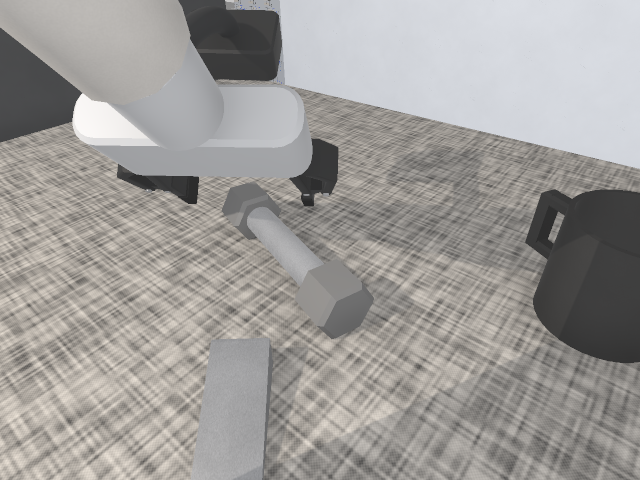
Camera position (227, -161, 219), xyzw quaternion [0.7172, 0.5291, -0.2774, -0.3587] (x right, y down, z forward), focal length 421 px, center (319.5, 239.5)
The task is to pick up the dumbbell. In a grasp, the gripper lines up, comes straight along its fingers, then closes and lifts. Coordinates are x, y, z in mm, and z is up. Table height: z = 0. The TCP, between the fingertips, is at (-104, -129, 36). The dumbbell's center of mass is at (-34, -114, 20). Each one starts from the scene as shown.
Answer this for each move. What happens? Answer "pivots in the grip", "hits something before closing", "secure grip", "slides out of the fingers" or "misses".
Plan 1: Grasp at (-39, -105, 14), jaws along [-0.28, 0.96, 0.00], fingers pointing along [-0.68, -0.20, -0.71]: secure grip
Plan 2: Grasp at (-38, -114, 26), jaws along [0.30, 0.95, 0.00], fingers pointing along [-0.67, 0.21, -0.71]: slides out of the fingers
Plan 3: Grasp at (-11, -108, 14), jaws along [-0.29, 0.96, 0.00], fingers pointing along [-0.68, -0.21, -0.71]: secure grip
